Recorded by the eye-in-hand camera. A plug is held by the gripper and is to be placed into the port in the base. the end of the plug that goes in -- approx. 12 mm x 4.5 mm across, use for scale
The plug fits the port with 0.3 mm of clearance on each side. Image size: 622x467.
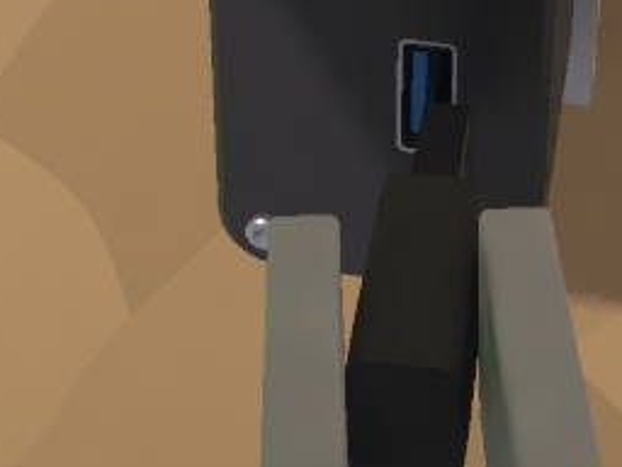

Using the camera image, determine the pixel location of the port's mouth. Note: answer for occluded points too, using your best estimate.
[426, 98]
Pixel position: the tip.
[448, 154]
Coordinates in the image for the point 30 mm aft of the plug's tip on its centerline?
[410, 386]
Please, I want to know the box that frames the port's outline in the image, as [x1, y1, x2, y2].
[400, 42, 453, 153]
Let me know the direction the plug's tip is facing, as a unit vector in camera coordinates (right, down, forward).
[0.18, -0.43, 0.89]
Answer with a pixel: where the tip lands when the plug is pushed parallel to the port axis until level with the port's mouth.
[460, 104]
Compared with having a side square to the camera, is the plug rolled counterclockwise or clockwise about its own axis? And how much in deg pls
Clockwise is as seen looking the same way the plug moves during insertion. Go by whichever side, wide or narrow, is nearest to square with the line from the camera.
counterclockwise, 8°
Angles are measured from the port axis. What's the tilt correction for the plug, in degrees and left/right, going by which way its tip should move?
2° right
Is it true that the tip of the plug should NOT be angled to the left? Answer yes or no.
yes
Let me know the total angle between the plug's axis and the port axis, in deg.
2°
